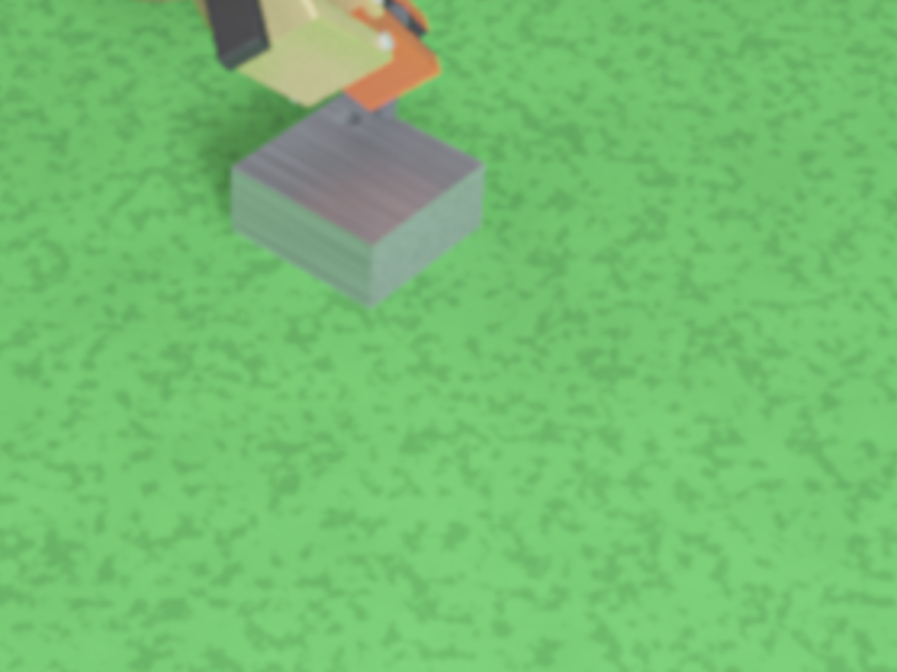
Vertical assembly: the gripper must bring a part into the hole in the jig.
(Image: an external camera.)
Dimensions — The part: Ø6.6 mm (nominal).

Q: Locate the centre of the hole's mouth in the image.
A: (349, 118)
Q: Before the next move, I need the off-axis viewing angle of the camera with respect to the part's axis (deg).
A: 39 degrees
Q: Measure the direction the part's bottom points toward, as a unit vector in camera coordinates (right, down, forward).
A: [-0.05, 0.59, 0.81]
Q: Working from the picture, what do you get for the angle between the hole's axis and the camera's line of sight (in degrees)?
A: 54 degrees
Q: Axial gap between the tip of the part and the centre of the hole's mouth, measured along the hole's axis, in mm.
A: 2.2 mm
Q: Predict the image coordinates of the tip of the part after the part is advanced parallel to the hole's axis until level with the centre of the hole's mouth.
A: (385, 116)
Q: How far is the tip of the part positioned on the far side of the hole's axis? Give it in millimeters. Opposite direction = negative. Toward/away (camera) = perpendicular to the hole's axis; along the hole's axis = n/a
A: +1.6
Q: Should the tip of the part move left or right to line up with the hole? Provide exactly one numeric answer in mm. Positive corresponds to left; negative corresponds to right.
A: +10.0
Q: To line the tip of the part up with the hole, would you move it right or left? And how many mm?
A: Left, 10.0 mm
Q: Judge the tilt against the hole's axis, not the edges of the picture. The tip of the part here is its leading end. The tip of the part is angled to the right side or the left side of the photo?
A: It is angled to the left side.
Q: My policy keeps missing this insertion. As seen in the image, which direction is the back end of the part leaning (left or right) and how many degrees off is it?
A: Right, 3 degrees
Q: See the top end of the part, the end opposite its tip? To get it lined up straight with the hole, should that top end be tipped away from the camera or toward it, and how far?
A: Away from the camera, 15 degrees.
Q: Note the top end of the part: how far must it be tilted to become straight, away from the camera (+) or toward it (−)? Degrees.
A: 15°
